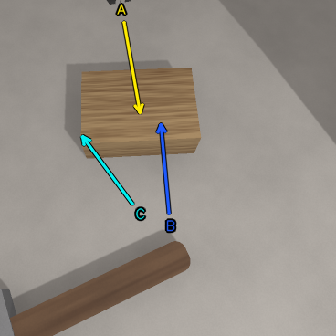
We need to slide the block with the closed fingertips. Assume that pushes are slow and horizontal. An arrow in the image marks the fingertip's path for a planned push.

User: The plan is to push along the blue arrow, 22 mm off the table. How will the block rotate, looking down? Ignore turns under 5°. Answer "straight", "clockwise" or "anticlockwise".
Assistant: anticlockwise
